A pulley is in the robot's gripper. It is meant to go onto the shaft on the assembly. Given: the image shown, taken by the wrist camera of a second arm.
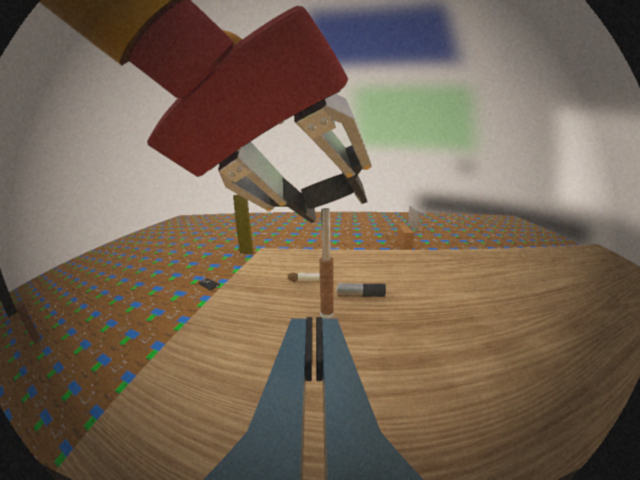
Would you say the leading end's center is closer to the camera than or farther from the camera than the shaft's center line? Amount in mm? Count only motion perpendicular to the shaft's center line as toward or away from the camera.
Hard to tell from this view: somewhere between 5.0 mm closer and 19.0 mm farther. A closer look or another angle would help.
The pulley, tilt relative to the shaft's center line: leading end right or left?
right
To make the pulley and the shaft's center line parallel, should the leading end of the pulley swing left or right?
left
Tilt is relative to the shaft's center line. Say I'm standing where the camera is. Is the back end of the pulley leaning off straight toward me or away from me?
Away
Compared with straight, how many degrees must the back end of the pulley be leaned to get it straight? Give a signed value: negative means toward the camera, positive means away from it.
-4°
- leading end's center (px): [331, 200]
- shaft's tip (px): [325, 208]
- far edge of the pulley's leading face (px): [331, 198]
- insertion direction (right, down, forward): [0.04, 0.96, 0.28]
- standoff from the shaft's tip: 8.5 mm
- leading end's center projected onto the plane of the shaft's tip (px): [332, 208]
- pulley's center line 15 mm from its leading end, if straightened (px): [331, 184]
